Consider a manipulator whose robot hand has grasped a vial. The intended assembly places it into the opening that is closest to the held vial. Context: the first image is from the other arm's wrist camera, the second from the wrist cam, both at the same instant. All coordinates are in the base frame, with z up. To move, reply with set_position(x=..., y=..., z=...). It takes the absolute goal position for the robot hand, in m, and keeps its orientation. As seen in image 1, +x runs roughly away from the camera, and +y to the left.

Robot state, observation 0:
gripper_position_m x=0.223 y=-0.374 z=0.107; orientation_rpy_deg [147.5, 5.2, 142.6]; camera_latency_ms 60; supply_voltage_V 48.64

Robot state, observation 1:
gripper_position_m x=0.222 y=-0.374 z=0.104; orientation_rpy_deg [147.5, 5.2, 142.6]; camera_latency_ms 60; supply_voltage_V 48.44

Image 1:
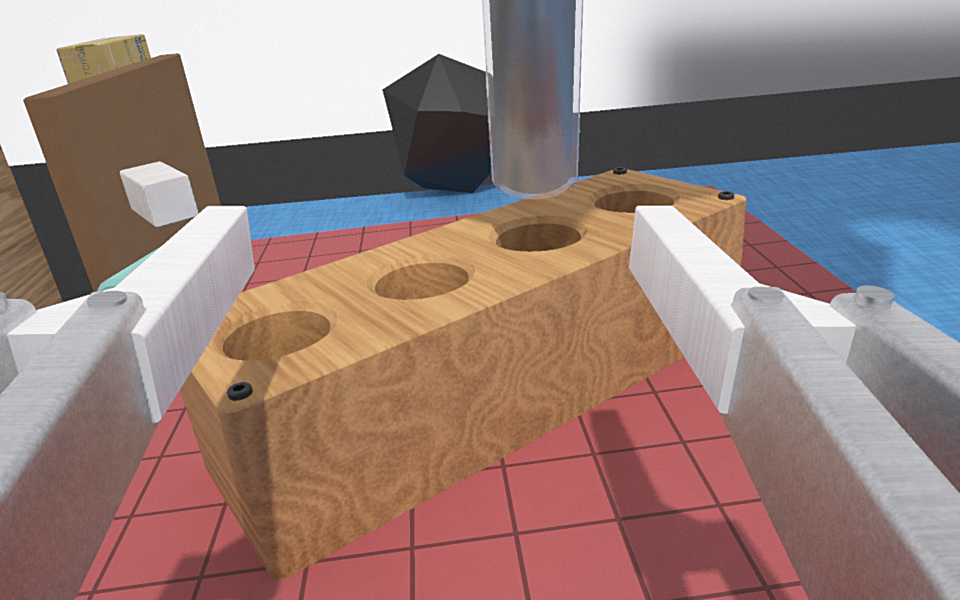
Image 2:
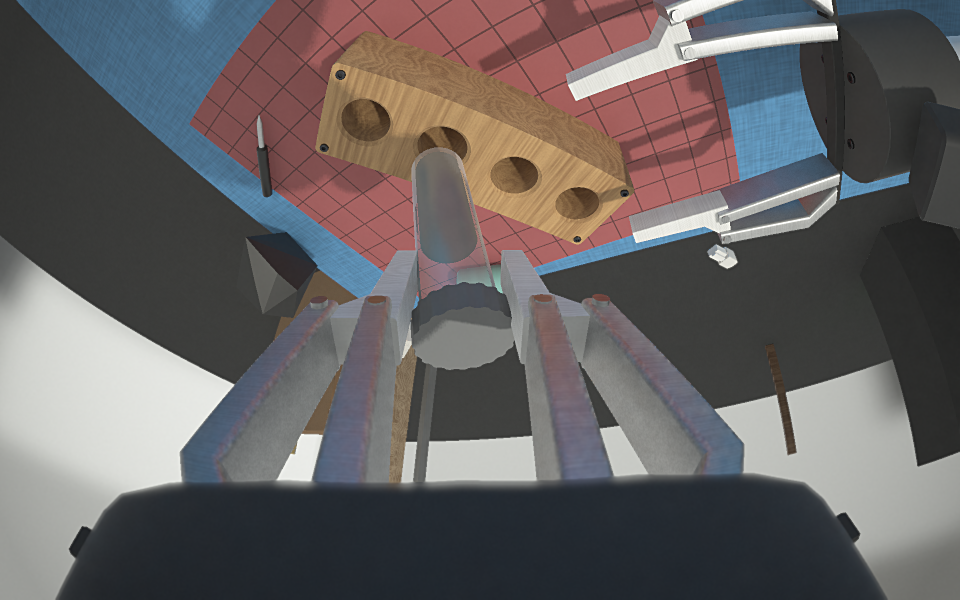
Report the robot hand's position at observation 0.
x=0.223 y=-0.374 z=0.107
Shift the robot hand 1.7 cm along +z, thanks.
set_position(x=0.222, y=-0.374, z=0.121)
